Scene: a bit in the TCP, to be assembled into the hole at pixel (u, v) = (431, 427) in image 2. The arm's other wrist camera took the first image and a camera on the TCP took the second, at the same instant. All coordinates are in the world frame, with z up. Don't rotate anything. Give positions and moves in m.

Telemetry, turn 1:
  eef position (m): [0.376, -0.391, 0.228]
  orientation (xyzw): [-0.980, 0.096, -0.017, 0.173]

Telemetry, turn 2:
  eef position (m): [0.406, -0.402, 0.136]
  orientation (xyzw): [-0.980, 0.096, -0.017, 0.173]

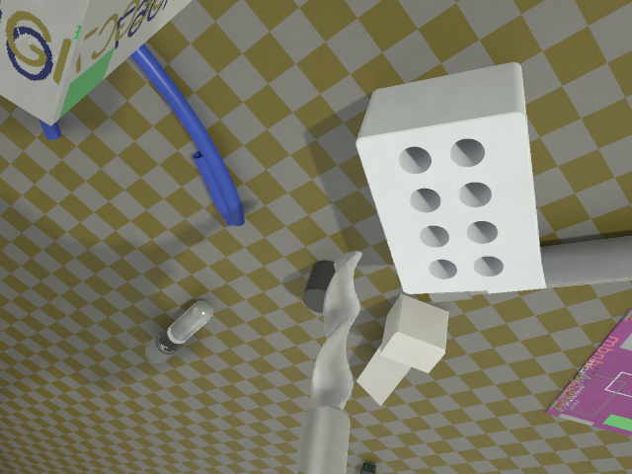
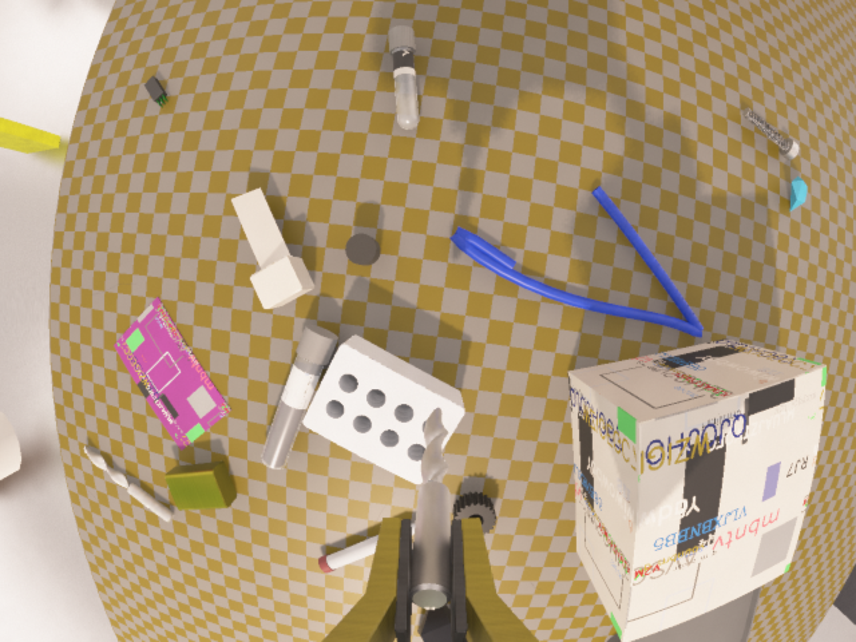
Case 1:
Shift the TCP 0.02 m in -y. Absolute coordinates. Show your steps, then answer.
Now at [0.406, -0.402, 0.136]
Move by [0.000, -0.020, 0.000]
x: 0.406 + 0.000 = 0.406
y: -0.402 - 0.020 = -0.422
z: 0.136 + 0.000 = 0.136
Answer: [0.406, -0.422, 0.136]
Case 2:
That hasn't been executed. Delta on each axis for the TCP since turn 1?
[0.030, -0.011, -0.092]
